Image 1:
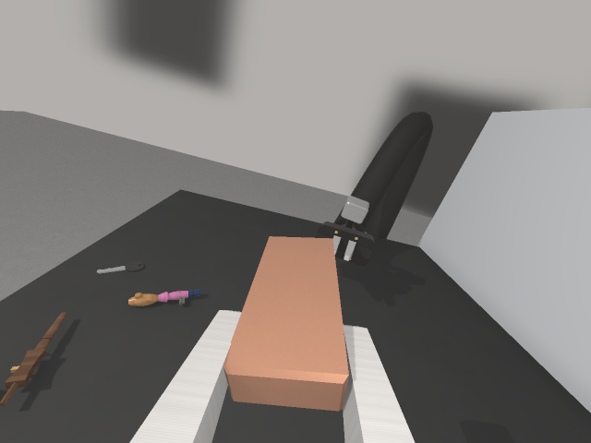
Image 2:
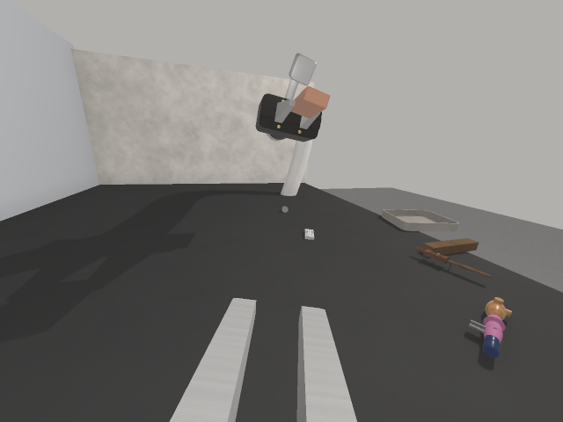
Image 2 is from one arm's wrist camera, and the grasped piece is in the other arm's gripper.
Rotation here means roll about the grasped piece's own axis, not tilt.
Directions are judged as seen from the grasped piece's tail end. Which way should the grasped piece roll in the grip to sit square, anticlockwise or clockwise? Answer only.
clockwise

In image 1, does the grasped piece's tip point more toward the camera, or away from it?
away

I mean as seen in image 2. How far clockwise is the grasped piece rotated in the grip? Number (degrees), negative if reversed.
6.0
